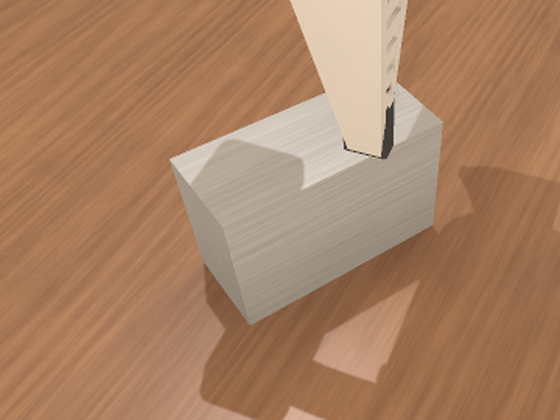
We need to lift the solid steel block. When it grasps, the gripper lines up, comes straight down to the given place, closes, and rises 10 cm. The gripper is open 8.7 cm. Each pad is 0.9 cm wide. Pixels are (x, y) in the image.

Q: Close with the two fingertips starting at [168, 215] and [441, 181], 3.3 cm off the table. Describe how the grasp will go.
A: It slips out as the fingers close.
